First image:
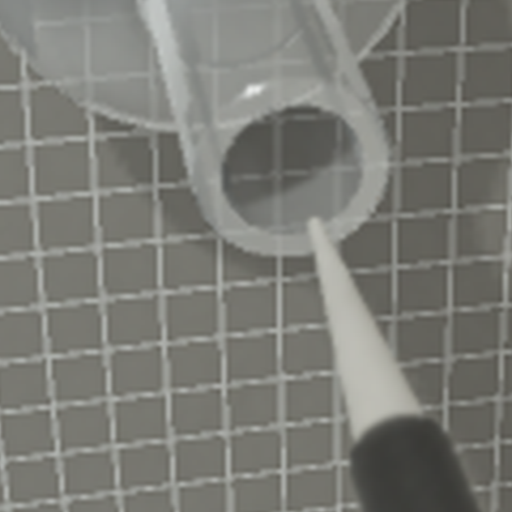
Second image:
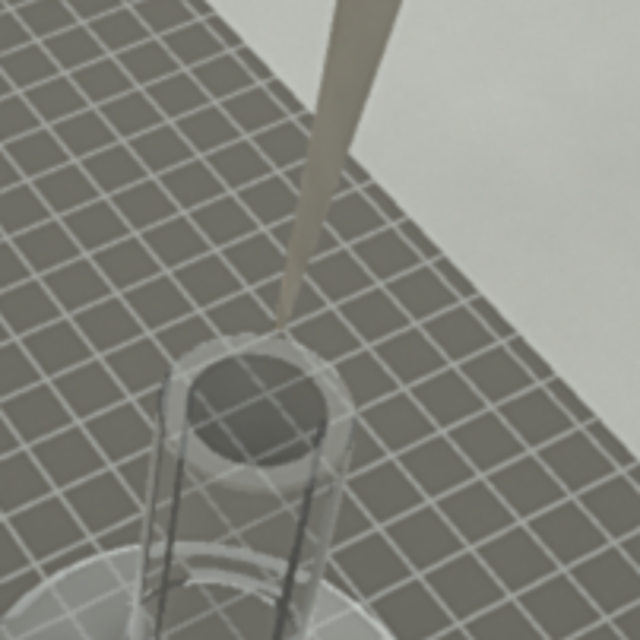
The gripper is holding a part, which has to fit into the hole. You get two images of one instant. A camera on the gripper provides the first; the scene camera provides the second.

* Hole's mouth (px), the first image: (293, 170)
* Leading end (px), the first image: (315, 223)
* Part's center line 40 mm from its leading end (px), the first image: (395, 445)
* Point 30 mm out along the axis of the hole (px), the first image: (358, 349)
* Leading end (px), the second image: (280, 325)
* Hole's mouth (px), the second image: (257, 409)
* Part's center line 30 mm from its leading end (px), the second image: (351, 66)
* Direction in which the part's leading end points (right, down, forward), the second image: [-0.08, 0.73, 0.68]
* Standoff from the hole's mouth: 11.7 mm
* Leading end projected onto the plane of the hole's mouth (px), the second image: (266, 404)
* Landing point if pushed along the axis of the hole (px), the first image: (292, 160)
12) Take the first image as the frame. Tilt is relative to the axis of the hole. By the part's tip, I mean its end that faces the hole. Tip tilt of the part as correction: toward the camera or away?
As correction, the tip should be tilted 7.8° toward the camera.
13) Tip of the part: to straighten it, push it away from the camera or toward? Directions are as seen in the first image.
Toward
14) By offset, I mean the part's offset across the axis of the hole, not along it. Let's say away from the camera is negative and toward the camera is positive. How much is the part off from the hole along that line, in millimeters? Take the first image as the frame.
+1.0 mm
